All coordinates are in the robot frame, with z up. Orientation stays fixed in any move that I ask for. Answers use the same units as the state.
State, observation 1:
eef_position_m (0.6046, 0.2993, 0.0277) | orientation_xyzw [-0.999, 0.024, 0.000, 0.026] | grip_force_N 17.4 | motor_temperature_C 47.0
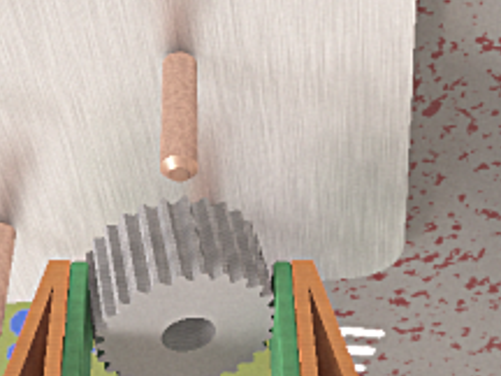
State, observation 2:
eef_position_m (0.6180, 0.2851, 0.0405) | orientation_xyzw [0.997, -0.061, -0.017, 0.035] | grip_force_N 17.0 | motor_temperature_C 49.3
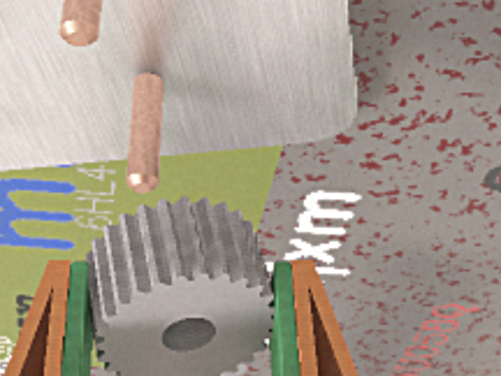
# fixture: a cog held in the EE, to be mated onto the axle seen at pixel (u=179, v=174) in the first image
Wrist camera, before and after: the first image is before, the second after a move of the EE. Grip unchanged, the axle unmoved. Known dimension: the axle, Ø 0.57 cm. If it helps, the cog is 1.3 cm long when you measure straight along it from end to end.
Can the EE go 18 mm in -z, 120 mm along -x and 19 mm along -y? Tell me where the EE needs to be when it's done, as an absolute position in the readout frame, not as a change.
(0.4980, 0.2661, 0.0225)
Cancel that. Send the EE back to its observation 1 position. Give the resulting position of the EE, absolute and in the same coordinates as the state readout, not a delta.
(0.6046, 0.2993, 0.0277)
